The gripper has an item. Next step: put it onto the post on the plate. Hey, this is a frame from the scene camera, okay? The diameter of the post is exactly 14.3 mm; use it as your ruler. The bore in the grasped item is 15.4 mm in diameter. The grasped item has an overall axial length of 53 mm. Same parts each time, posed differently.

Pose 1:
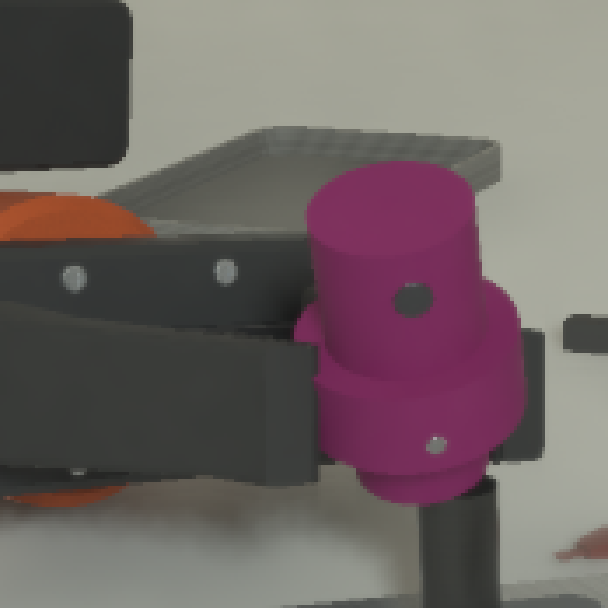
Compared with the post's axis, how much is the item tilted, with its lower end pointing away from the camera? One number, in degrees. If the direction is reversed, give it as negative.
20
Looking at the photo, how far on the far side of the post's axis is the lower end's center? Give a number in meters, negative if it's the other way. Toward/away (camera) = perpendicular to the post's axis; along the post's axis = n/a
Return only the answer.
0.000
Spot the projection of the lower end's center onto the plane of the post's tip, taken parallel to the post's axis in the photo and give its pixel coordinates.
x=423, y=485

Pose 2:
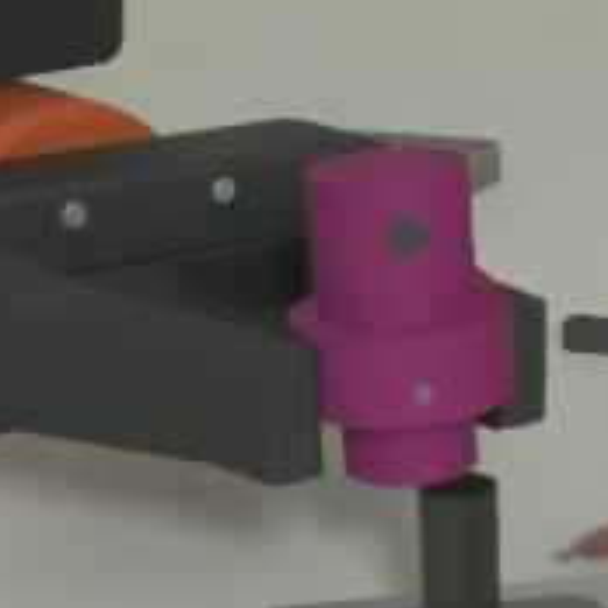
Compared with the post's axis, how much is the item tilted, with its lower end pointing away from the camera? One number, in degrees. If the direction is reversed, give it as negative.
0
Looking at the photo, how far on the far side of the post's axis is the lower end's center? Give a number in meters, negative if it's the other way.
0.001
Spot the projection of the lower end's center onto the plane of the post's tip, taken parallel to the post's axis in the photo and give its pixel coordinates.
x=412, y=483

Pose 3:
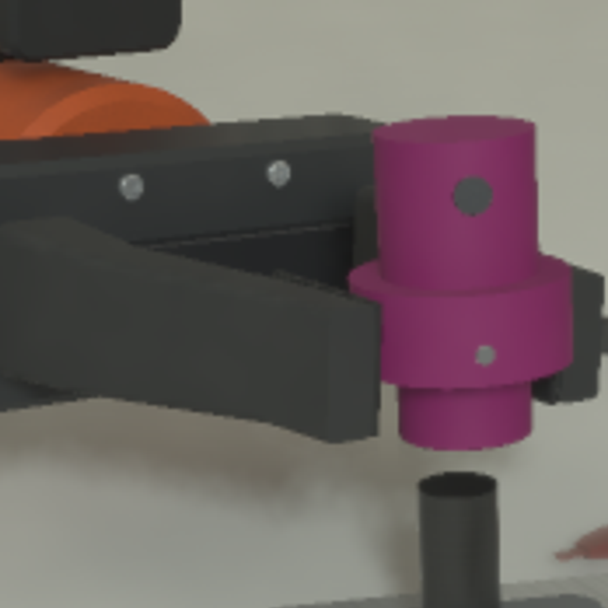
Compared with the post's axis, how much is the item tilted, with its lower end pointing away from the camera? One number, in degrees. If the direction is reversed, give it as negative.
-2
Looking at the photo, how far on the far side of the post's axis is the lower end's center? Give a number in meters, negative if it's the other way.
0.003
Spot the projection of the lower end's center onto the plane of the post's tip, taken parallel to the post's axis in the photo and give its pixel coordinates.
x=467, y=478

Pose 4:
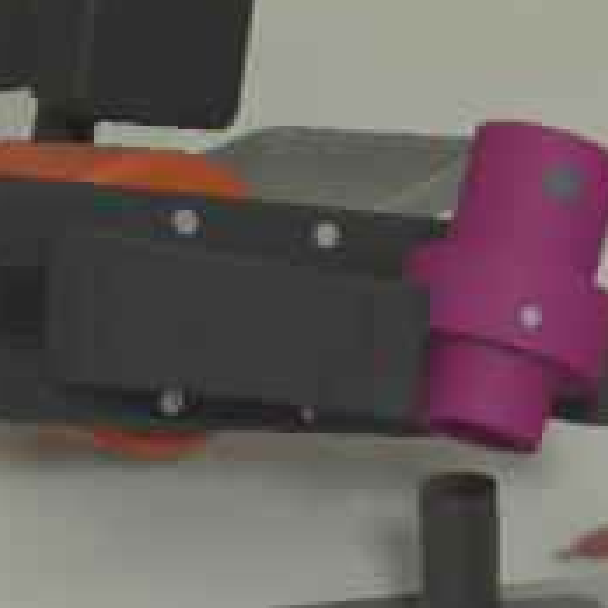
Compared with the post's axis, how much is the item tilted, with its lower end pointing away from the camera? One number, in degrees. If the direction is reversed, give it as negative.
-29
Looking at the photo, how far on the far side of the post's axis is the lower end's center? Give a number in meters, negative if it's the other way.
0.005
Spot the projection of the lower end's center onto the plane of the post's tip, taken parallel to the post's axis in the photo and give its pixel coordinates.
x=475, y=475

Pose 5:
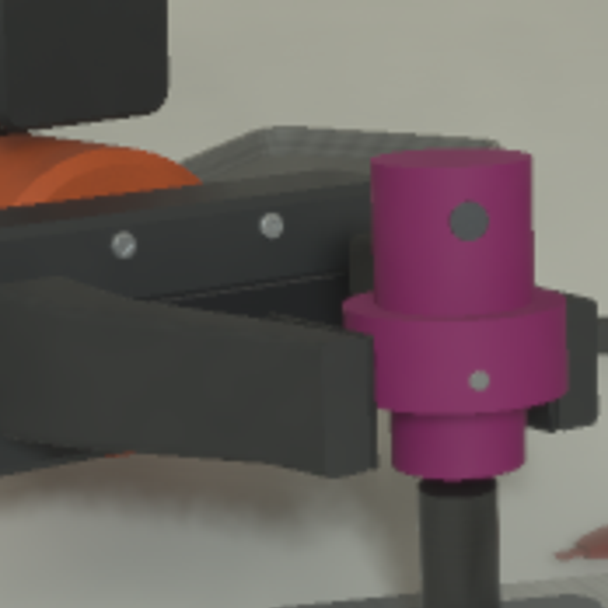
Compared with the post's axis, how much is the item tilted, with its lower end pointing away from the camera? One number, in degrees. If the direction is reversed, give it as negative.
-5
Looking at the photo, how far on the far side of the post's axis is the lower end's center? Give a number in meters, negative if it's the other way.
0.000
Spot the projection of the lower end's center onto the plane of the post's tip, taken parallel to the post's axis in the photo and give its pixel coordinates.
x=459, y=485

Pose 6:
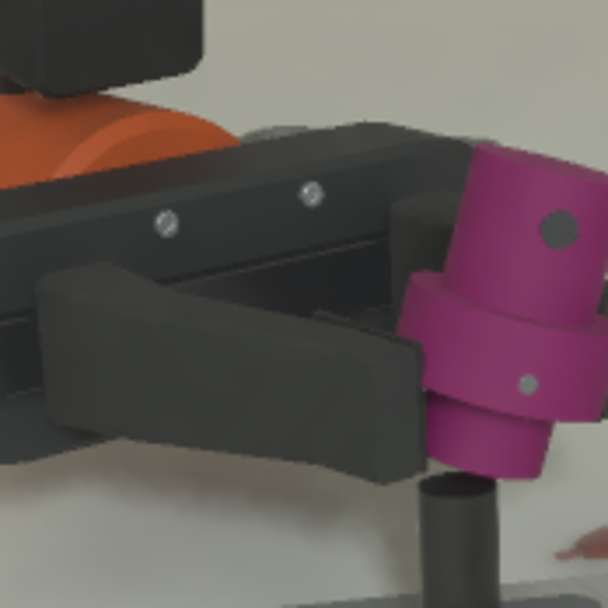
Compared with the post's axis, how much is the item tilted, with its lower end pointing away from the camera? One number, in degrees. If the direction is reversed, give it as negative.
-6
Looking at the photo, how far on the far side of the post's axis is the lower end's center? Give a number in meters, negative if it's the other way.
0.003
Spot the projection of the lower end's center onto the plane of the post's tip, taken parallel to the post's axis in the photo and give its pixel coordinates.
x=476, y=478

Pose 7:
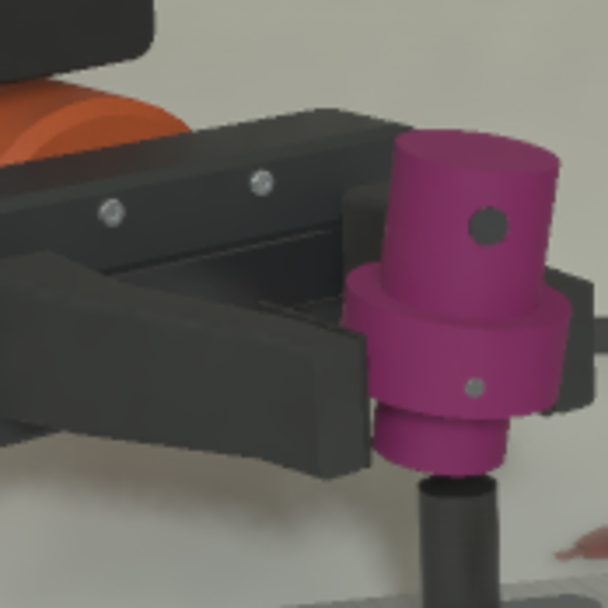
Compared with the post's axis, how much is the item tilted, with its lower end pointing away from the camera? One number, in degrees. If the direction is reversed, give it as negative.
1
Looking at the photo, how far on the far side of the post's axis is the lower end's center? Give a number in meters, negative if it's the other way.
-0.004
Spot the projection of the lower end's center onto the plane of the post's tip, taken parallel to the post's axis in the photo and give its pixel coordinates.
x=439, y=492

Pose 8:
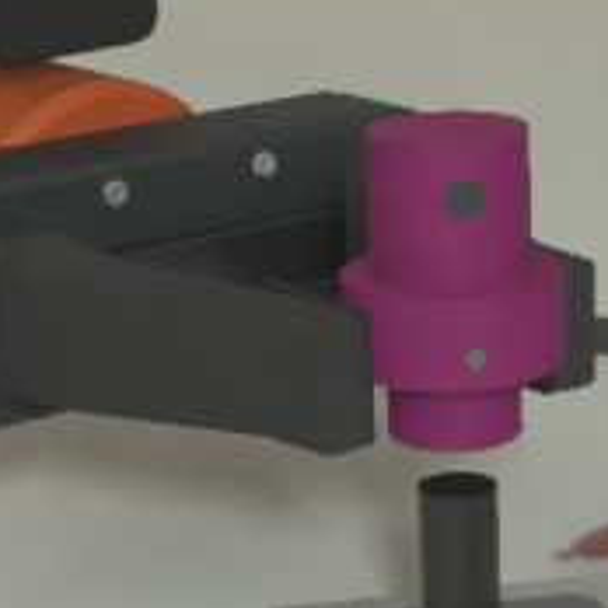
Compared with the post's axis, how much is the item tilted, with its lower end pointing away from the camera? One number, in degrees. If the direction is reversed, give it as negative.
0
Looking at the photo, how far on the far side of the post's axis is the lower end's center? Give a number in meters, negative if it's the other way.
0.000
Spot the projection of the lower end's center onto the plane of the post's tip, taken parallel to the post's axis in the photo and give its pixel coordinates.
x=457, y=484
